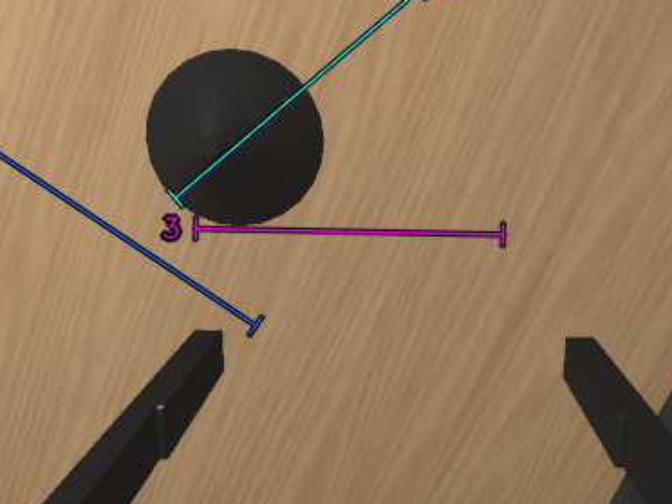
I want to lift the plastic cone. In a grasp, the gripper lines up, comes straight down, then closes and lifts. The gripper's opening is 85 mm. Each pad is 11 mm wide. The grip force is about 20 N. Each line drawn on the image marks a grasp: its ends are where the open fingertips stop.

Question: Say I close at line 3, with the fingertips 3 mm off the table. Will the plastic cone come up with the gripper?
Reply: No.
